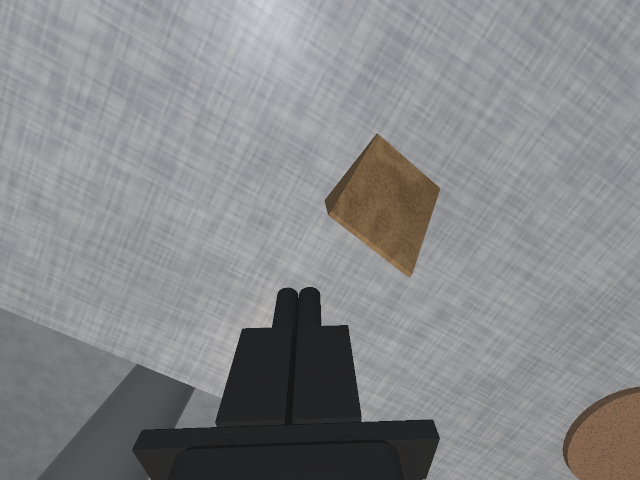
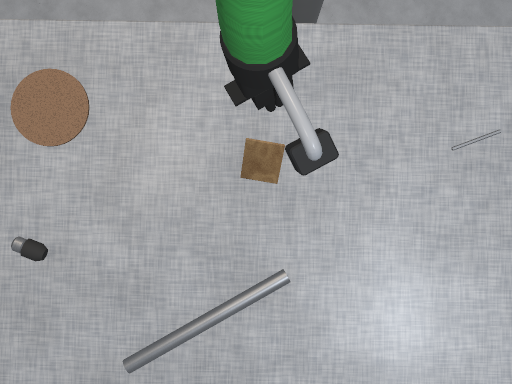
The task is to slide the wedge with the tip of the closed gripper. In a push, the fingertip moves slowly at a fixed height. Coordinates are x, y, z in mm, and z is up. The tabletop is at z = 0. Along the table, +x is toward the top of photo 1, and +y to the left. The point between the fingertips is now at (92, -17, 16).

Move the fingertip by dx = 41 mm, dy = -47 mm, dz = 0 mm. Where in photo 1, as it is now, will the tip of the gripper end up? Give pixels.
(395, 226)

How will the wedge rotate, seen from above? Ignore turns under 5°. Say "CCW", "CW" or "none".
CCW

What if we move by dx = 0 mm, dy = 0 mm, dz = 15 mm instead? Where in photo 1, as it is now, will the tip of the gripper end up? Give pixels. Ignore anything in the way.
(297, 319)

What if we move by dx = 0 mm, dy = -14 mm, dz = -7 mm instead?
(326, 297)

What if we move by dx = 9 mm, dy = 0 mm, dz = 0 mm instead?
(299, 288)

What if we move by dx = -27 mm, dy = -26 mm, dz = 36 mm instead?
(357, 399)
